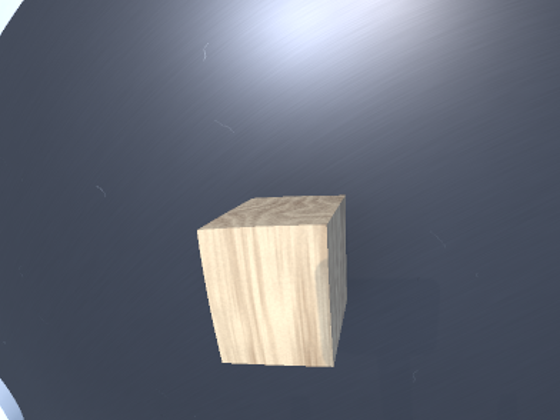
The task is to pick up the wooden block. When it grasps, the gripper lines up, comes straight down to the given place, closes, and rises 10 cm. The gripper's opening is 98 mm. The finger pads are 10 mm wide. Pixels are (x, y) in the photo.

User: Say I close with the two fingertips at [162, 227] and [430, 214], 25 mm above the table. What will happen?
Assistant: It's held firmly, and lifts cleanly.
